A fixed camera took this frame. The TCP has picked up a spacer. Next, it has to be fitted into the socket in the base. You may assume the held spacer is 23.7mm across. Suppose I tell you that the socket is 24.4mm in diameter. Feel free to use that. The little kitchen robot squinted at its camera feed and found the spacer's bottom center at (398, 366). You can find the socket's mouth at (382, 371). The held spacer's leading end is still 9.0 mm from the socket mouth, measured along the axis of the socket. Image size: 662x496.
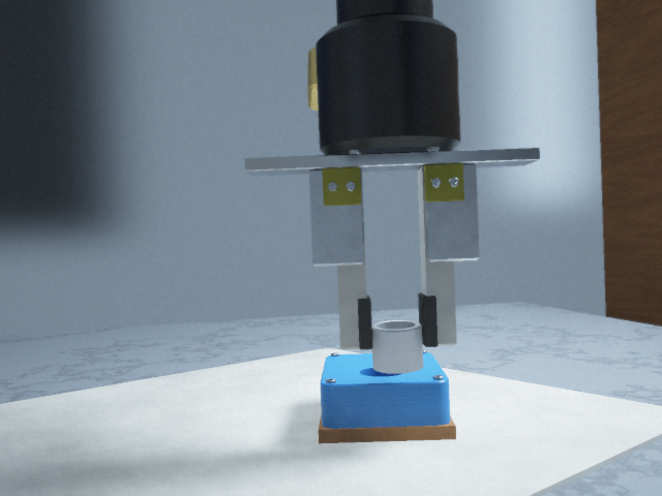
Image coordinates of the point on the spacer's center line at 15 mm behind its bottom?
(396, 335)
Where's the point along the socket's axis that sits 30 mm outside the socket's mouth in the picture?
(380, 314)
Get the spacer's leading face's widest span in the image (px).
50 px
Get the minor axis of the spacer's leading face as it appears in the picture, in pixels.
14 px
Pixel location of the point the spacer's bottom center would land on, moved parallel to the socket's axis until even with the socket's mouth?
(398, 385)
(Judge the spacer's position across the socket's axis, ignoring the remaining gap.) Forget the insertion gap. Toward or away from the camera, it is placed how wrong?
Too much toward the camera
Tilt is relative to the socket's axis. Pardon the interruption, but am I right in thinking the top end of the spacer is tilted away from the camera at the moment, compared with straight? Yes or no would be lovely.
No
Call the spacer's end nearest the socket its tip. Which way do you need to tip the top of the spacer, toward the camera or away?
away
